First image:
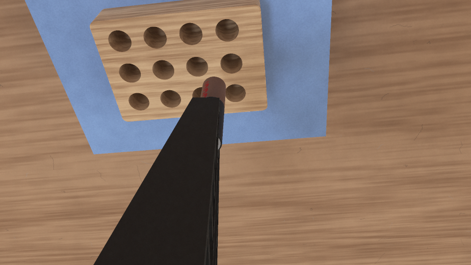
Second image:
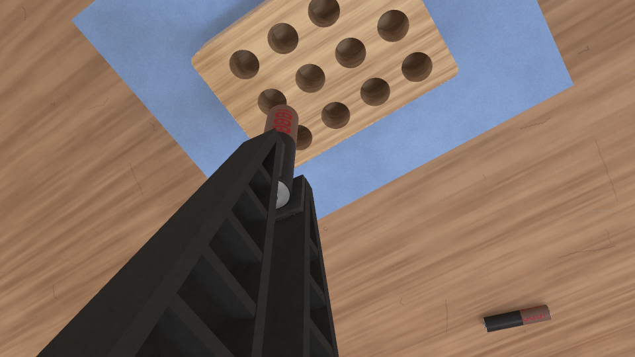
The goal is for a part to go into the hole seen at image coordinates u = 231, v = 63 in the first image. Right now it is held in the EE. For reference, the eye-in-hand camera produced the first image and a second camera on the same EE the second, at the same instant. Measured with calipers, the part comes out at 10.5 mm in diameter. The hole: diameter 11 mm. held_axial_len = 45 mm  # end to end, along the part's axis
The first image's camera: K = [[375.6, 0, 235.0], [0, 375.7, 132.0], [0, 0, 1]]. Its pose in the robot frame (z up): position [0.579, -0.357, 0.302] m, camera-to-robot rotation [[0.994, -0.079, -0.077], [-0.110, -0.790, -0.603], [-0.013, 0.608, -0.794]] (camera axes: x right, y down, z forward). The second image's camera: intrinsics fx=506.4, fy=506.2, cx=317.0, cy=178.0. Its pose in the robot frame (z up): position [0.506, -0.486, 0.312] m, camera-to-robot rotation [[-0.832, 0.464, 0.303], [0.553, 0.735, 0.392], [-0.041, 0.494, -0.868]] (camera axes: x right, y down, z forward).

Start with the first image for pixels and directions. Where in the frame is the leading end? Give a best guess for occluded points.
x=214, y=86

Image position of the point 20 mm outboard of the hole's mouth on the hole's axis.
x=230, y=84

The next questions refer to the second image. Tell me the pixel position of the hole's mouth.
x=272, y=102

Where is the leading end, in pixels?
x=282, y=118

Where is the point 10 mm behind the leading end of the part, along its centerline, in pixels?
x=280, y=132

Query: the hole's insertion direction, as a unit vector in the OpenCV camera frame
[0.04, -0.49, 0.87]

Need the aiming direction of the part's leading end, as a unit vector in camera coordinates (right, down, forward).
[0.01, -0.55, 0.84]

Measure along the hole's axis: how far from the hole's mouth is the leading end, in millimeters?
23 mm

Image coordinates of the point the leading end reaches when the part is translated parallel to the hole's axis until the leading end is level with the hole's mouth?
x=288, y=94

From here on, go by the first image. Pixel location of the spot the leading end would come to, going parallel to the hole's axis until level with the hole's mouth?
x=216, y=63

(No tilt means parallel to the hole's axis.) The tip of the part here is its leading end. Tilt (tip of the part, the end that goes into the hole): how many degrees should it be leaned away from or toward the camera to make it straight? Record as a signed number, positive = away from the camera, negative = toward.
-4°

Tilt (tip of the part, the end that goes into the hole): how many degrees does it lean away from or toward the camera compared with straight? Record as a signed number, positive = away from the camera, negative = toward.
4°

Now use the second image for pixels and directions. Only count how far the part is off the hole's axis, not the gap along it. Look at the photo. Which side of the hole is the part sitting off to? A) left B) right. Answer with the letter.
B

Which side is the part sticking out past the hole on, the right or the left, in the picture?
right
